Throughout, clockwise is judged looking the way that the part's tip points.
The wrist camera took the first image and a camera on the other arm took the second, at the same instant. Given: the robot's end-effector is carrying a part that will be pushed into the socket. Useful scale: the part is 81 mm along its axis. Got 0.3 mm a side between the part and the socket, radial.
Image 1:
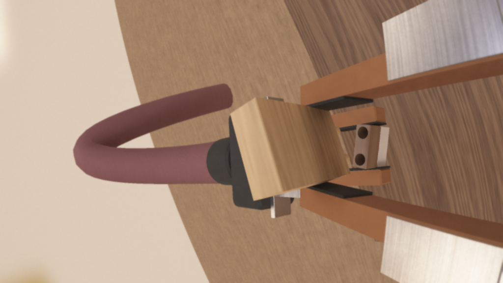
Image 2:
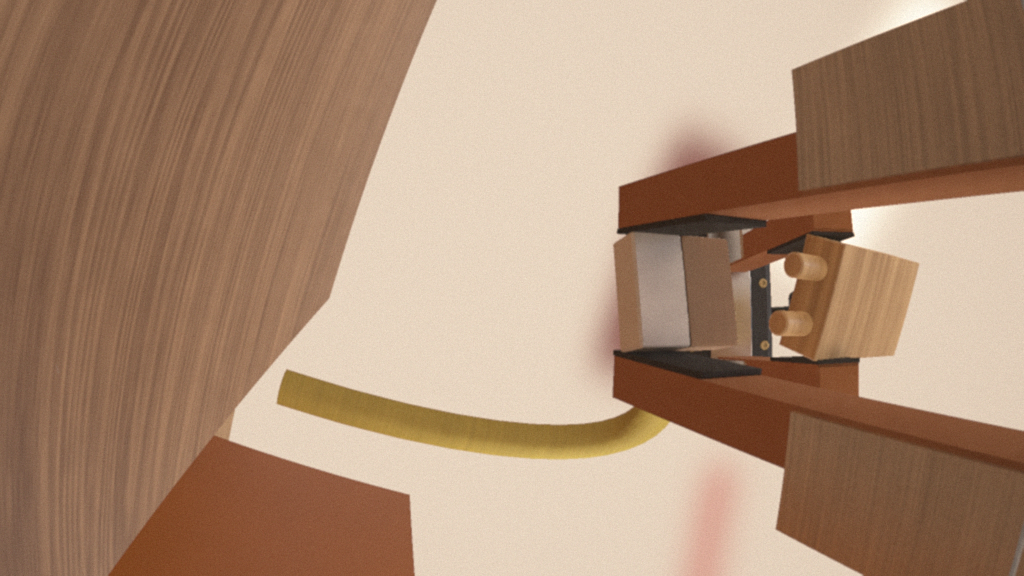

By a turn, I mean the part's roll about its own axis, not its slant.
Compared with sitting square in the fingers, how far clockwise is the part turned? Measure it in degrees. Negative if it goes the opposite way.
-20
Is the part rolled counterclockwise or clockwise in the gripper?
Counterclockwise
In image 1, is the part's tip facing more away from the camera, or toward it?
Away
